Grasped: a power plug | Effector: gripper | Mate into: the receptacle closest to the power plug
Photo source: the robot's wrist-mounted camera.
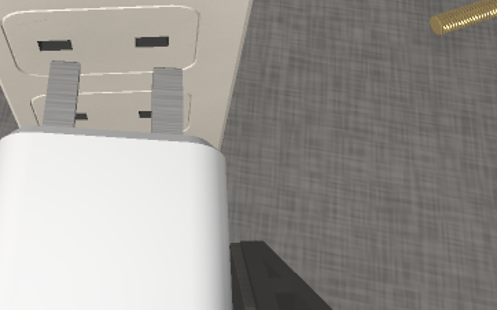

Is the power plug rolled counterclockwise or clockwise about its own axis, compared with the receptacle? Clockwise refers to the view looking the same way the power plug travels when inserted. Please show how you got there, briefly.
Across its tip, its midline runs from (51, 64) to (182, 72)
Matched to the receptacle, that would run from (51, 66) to (182, 70)
So it's rolled about 3° clockwise
=> Clockwise

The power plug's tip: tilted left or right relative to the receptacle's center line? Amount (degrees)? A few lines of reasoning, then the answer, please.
Tip at (116, 68)
30 mm back along its center line: (107, 207)
If it were straight, that would be at (120, 214)
The difference has a component of 12.2 px left
At about 5.25 px/mm, that's 12.2 / 5.25 = 2.3 mm
Its back end leans asin(2.3 / 30) = 4° that way, so its tip points right
=> Right, 4 deg

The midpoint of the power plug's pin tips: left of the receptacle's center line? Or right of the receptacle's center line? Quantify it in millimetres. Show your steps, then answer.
Tip at (116, 68), receptacle at (103, 43)
Gap along the axis ≈ 7.8 mm
Pushed straight in, it lands at (115, 35)
Its miss has a component of 12.4 px right
Scale that way ≈ 4.45 px/mm
Offset = 12.4 / 4.45 = 2.8 mm
=> Right, 2.8 mm

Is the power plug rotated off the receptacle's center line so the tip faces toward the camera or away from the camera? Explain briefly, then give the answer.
If it were straight, the power plug would be seen about 67° from end-on
It's seen about 59° from end-on
Its back end leans 67 - 59 = 8° toward the camera, so its tip points away from the camera
=> Away

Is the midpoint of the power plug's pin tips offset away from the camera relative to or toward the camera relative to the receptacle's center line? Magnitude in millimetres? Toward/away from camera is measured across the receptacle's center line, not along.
Toward, 4.3 mm

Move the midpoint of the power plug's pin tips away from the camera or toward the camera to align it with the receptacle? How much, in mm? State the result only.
Away, 4.3 mm

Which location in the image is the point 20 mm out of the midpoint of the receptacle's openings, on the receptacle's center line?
(104, 131)

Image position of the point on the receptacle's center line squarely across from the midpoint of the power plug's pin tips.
(103, 76)
